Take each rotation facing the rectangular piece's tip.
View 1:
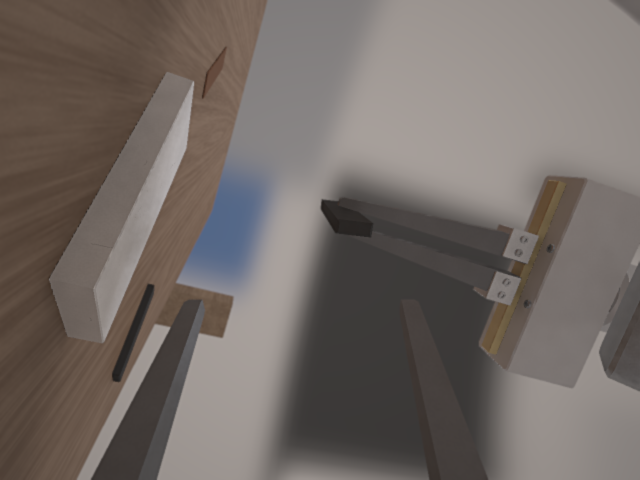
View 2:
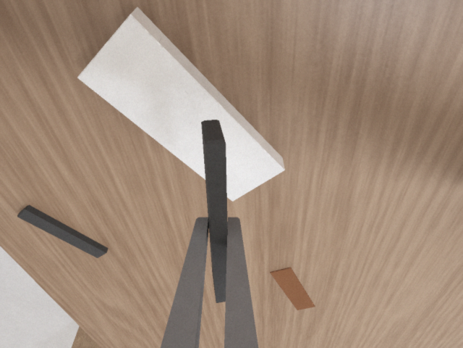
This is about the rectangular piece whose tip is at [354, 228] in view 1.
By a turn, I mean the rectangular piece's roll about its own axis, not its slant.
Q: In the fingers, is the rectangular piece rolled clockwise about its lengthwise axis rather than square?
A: no
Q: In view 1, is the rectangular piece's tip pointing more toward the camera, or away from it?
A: toward
